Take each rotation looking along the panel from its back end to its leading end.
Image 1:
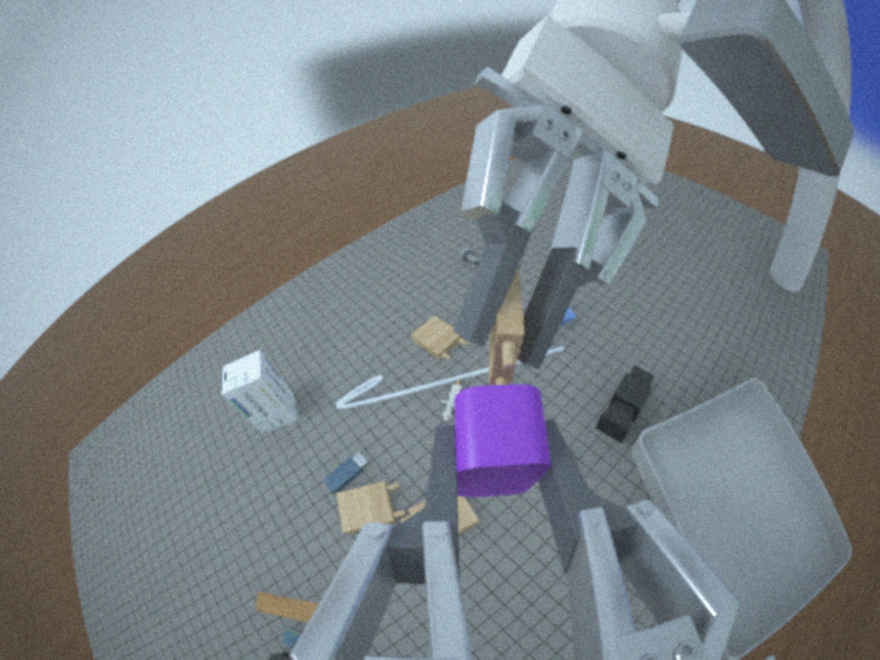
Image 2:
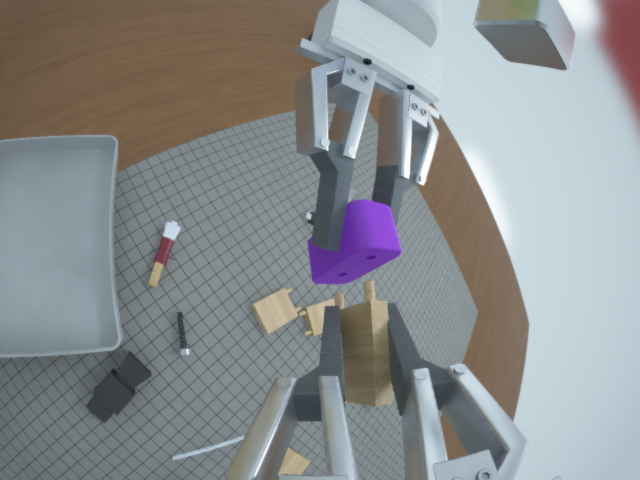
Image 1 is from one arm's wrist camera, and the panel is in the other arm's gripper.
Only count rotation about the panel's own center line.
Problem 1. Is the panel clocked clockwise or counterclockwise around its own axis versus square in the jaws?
Clockwise
